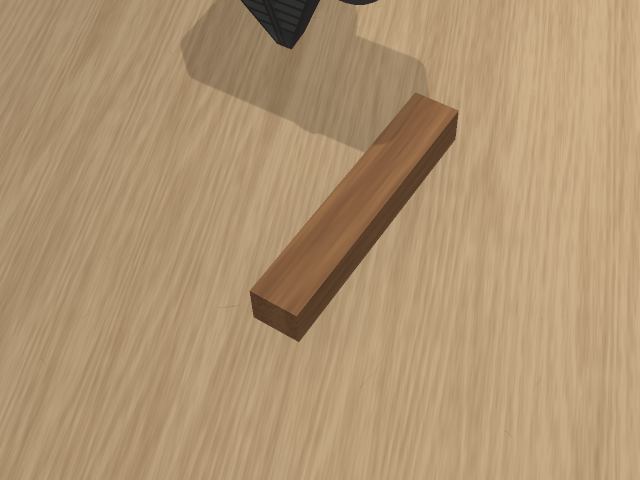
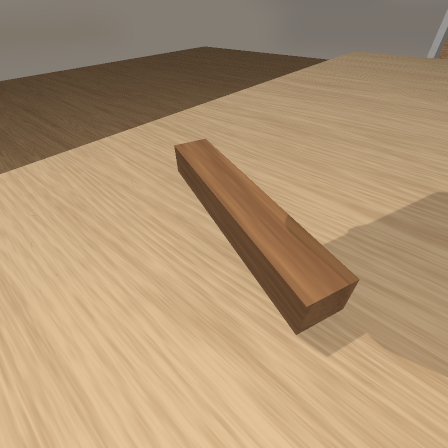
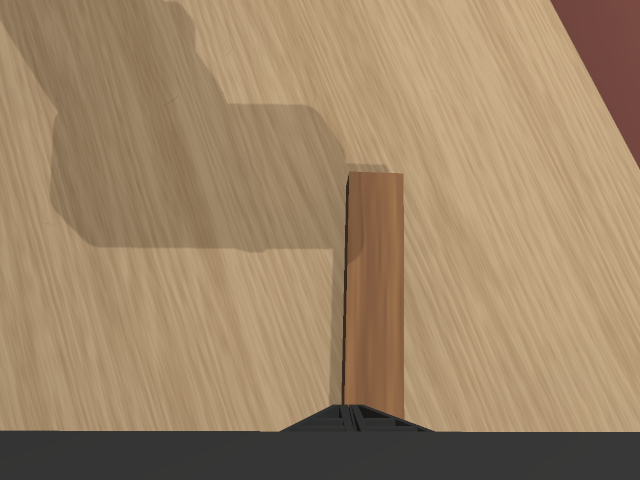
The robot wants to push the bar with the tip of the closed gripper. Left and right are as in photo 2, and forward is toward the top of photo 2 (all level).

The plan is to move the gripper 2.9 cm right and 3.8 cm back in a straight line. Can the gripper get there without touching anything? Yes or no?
Yes
